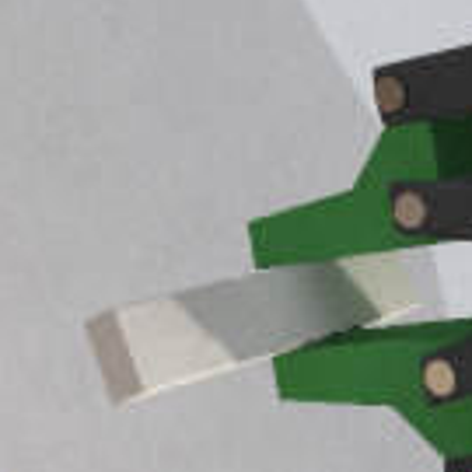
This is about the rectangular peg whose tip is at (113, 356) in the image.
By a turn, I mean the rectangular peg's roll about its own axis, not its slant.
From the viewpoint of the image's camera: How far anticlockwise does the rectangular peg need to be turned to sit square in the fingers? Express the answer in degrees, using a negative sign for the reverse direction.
-14

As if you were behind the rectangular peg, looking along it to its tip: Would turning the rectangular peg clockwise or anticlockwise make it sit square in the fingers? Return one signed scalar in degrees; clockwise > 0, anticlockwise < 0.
-14

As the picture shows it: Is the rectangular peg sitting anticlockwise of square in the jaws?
Yes

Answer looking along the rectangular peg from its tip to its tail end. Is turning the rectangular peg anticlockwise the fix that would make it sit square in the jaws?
No
